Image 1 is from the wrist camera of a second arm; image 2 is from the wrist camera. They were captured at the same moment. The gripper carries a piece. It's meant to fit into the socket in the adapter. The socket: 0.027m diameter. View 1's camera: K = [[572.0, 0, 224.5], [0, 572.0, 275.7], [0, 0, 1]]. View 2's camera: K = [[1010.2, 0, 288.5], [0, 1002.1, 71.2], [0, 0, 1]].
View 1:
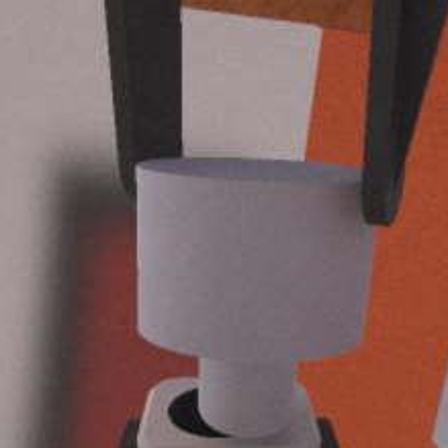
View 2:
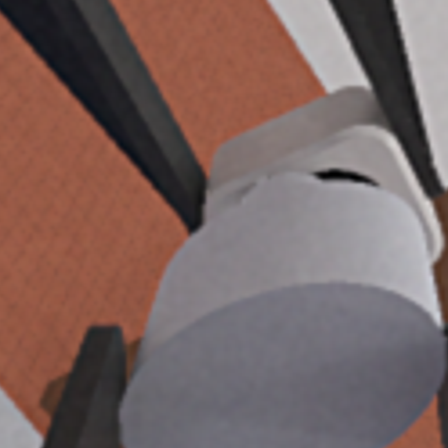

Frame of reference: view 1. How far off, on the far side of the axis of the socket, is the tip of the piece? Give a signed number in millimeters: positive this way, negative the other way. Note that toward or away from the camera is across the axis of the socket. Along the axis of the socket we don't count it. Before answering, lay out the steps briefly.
View 1: tip at (245, 411), socket at (217, 409)
View 2: tip at (293, 222), socket at (335, 225)
Let g be the gap along the axis, d the offset away from view 1's camera, and s the offset to the right in view 1
s ≈ 7.8 mm
In view 1 it looks -0.5 mm out along the axis: 0.86 g + 0.51 d - 0.01 s = -0.5
In view 2 it looks -1.8 mm out along the axis: 0.43 g + 0.85 d + 0.29 s = -1.8
Solving: g = 3.3 mm, d = -6.5 mm
Final answer: -6.5

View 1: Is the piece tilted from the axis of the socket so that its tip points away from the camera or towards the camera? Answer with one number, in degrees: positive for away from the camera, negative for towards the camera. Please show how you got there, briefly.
If it were straight, the piece would be seen about 59° from end-on
It's seen about 58° from end-on
Its back end leans 59 - 58 = 1° towards the camera, so its tip points away from the camera
Final answer: 1

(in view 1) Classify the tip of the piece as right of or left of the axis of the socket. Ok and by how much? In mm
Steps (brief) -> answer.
Tip at (245, 411), socket at (217, 409)
Gap along the axis ≈ 3.3 mm
Pushed straight in, it lands at (245, 421)
Its miss has a component of 27.8 px right
Scale that way ≈ 3.57 px/mm
Offset = 27.8 / 3.57 = 7.8 mm
Final answer: 7.8 mm right
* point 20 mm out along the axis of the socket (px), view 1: (217, 345)
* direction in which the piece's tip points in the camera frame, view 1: [-0.04, 0.95, 0.32]
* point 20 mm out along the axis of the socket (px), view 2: (340, 266)
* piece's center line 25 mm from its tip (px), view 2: (289, 275)
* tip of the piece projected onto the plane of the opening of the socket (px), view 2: (293, 216)

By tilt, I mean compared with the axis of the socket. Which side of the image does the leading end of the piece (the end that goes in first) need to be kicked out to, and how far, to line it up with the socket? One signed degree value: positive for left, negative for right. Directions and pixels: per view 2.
3°

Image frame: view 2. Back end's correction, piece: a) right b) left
a
